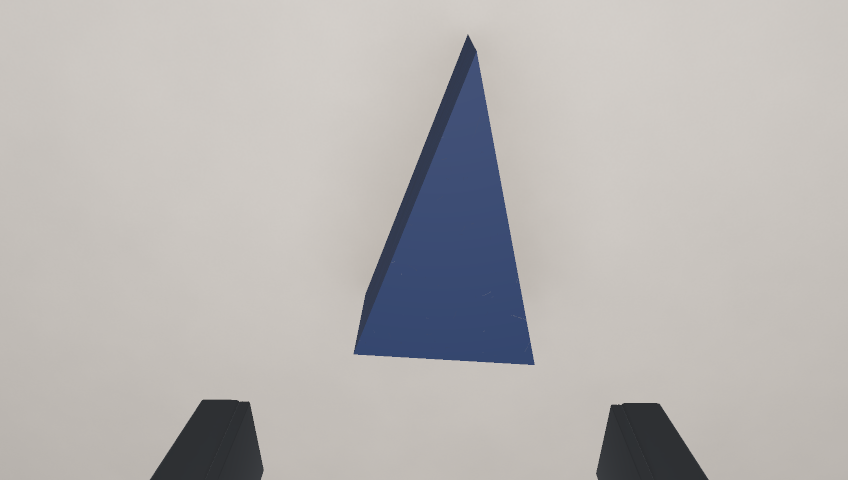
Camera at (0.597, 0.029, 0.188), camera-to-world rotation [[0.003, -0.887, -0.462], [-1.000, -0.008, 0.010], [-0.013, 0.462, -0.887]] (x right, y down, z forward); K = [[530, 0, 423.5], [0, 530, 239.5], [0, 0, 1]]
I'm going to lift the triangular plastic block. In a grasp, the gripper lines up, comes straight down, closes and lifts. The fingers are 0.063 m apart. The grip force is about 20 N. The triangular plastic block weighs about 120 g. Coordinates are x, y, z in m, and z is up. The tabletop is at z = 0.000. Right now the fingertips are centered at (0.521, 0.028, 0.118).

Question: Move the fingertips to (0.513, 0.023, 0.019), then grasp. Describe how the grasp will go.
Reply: It's held firmly, and lifts cleanly.
